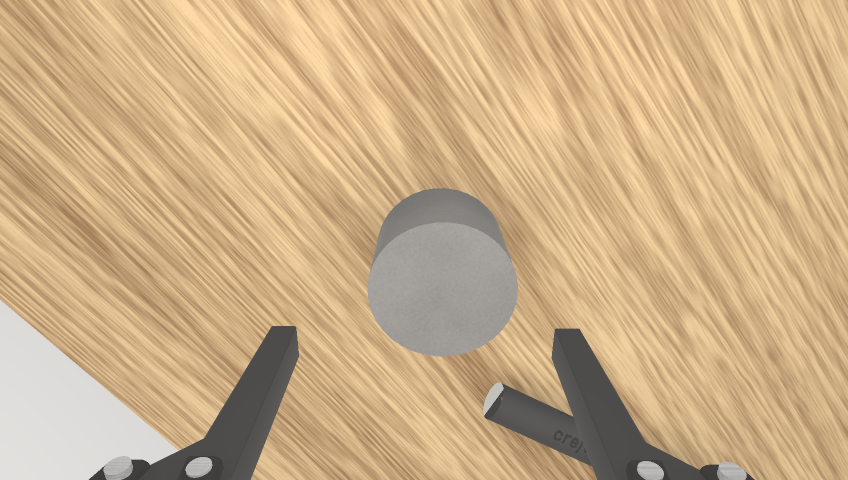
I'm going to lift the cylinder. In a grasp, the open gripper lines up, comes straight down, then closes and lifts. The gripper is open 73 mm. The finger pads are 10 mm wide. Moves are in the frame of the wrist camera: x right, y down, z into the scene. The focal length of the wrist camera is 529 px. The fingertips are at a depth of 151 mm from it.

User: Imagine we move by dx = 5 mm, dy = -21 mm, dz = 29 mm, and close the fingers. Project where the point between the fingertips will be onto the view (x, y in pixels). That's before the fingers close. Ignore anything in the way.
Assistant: (439, 264)

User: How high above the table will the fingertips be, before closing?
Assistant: 25 mm

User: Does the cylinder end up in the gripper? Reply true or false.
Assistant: true

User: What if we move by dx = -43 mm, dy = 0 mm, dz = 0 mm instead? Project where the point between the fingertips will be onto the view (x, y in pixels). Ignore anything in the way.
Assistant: (274, 343)

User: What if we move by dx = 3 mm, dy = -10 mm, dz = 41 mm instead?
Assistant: (433, 293)

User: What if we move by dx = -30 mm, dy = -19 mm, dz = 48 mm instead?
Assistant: (346, 268)
